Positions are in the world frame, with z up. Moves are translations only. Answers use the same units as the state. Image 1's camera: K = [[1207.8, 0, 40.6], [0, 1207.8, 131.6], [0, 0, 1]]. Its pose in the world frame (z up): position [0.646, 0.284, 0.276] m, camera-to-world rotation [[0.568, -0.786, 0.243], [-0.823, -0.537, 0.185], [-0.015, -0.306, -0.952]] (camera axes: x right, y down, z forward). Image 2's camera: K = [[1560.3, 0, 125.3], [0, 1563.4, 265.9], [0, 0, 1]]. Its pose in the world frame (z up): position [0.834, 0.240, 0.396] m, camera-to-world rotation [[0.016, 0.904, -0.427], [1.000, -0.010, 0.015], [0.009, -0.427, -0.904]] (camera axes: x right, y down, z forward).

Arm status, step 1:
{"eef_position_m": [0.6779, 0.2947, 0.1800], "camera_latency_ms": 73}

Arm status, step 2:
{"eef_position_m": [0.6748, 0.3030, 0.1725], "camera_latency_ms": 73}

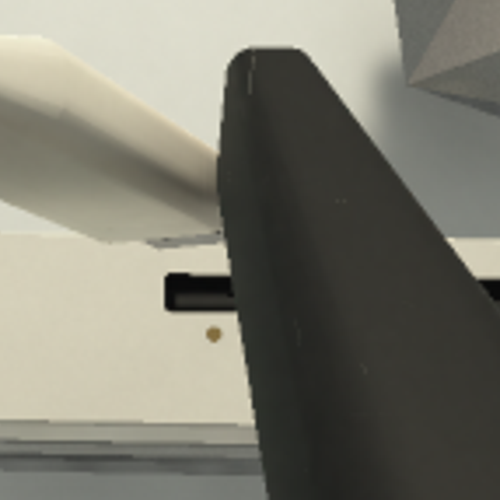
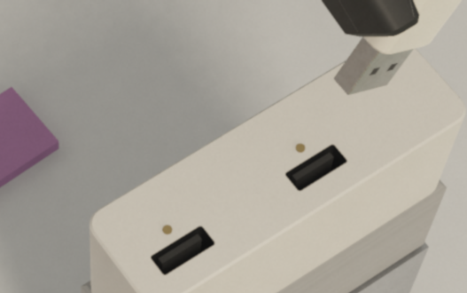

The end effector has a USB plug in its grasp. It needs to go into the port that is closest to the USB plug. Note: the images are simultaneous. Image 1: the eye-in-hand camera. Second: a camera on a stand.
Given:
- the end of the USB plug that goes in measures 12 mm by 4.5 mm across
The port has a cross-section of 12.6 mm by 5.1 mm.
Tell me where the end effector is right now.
[0.6748, 0.3030, 0.1725]
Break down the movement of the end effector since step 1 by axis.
[-0.0031, 0.0083, -0.0075]
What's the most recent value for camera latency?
73 ms
